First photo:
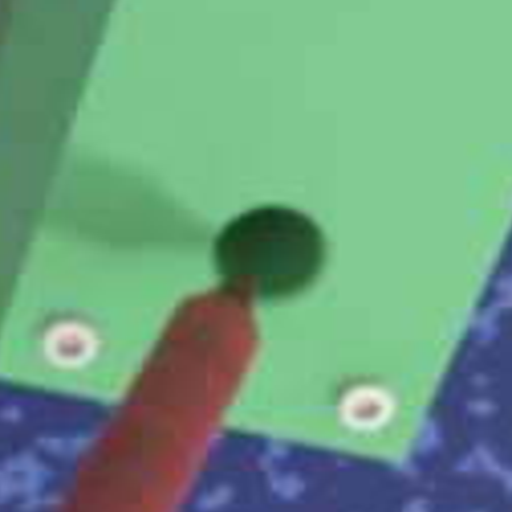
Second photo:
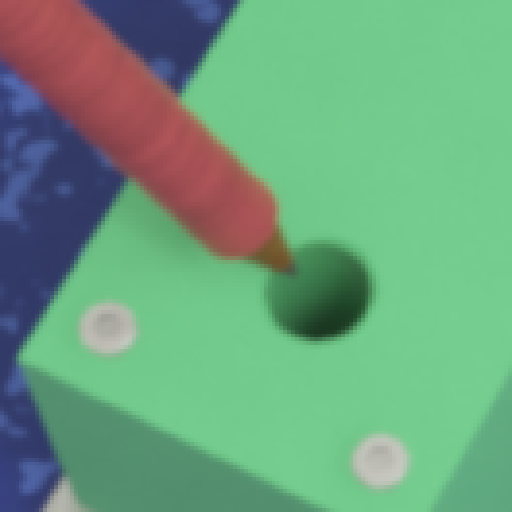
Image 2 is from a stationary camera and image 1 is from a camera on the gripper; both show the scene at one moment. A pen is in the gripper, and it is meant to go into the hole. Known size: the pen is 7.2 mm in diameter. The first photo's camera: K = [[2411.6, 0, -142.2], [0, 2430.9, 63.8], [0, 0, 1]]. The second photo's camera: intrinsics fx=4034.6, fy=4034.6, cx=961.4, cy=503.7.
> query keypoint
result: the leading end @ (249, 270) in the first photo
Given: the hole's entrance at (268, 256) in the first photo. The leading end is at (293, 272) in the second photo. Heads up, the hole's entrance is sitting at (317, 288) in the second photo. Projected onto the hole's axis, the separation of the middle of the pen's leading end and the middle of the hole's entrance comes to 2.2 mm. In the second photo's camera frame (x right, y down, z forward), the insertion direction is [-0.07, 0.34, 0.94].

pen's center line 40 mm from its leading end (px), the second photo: (39, 29)
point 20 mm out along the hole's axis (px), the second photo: (296, 190)
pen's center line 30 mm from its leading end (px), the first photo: (128, 489)
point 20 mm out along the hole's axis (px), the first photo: (309, 410)
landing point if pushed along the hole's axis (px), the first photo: (245, 255)
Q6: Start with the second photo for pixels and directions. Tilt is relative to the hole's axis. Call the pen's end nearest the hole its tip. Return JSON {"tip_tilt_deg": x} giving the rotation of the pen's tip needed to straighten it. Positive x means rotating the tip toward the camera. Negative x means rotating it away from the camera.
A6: {"tip_tilt_deg": -12}
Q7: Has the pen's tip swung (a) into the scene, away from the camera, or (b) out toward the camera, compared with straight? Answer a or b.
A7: b
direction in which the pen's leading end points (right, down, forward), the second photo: [0.34, 0.41, 0.85]
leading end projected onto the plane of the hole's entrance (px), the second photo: (296, 283)
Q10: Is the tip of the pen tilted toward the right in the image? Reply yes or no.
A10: yes
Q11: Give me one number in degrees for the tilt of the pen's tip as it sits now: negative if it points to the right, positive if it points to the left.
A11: -21°
